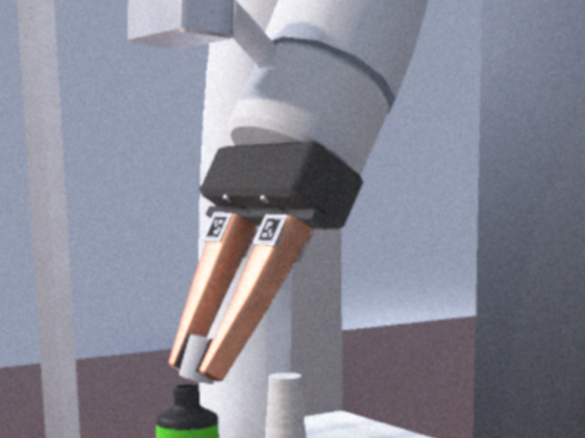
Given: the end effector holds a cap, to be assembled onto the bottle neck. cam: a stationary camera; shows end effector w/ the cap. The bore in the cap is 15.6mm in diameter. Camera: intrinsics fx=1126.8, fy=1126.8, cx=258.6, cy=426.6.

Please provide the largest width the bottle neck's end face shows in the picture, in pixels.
27 px
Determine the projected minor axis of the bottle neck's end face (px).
5 px
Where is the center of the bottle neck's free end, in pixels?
(186, 386)
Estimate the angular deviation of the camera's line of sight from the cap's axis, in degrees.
83.9°
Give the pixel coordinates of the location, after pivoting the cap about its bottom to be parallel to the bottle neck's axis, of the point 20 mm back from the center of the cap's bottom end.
(195, 340)
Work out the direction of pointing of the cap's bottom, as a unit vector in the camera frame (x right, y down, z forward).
[-0.28, 0.95, 0.13]
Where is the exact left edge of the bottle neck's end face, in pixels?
(172, 386)
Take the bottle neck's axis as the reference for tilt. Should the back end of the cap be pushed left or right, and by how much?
Left, 18.1°
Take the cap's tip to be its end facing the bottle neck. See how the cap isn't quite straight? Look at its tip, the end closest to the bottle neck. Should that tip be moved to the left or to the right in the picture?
Right
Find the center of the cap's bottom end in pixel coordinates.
(196, 379)
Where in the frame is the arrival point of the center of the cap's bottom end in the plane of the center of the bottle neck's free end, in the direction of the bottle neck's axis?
(196, 385)
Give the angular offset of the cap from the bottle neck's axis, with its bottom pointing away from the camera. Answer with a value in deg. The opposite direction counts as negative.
-3.9
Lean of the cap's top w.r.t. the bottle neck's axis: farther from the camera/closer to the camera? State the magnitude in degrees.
Farther, 3.9°
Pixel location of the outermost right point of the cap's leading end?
(213, 384)
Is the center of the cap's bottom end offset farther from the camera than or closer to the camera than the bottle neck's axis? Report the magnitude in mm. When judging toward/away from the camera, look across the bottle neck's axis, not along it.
Hard to tell from this view: somewhere between 1 mm closer and 17 mm farther. I'd look again from closer, or from another side.
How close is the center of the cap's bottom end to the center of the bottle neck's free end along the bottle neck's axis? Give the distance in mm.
3 mm
